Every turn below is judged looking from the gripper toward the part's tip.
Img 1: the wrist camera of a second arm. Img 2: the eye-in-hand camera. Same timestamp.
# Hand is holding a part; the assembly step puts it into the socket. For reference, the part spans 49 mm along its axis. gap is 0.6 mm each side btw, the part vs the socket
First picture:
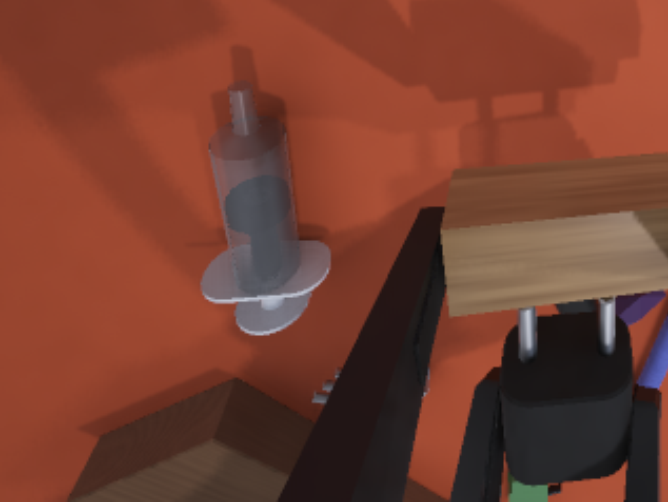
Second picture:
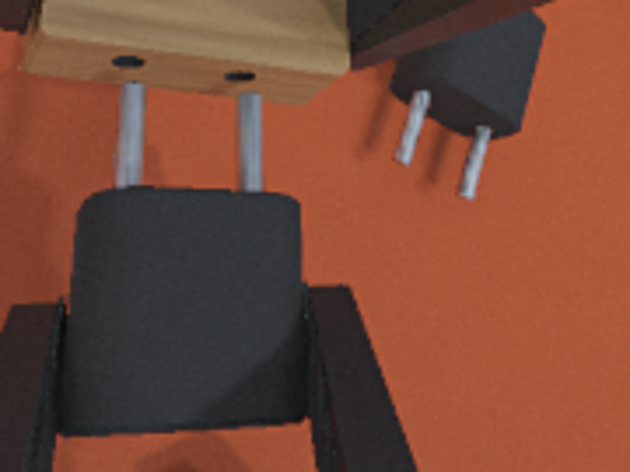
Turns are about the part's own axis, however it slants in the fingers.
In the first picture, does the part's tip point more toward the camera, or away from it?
toward
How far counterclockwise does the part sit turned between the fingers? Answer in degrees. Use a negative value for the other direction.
-14
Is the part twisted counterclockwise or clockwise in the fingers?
clockwise
